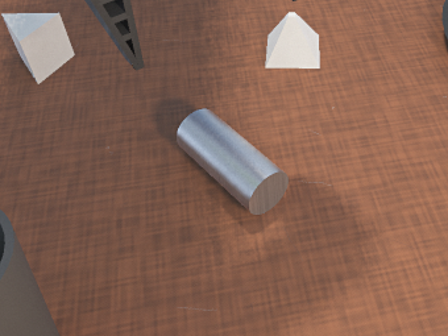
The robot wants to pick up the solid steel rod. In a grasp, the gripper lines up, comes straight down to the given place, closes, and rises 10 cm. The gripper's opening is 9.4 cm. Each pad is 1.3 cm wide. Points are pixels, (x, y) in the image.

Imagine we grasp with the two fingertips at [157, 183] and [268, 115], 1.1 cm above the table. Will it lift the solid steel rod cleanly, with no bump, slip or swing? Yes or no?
Yes
